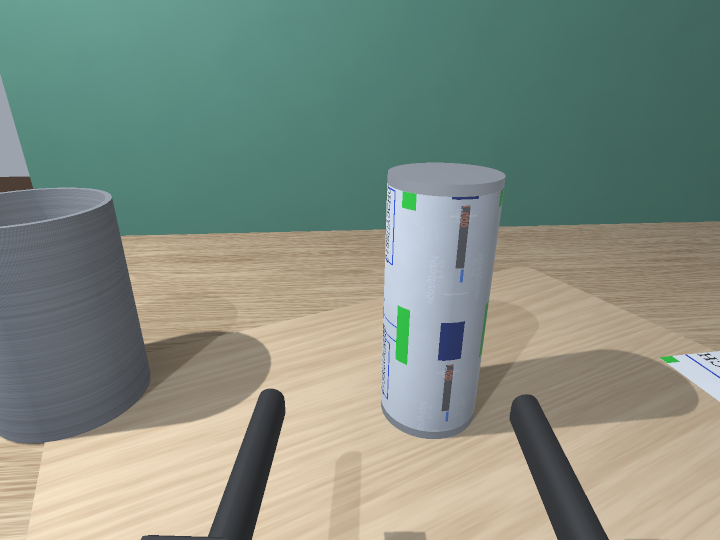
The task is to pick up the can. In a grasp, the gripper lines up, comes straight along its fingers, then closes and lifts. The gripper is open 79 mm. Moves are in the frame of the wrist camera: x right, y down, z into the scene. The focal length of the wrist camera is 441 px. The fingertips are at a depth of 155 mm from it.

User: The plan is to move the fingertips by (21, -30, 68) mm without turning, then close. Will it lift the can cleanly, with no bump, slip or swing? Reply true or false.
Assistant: true
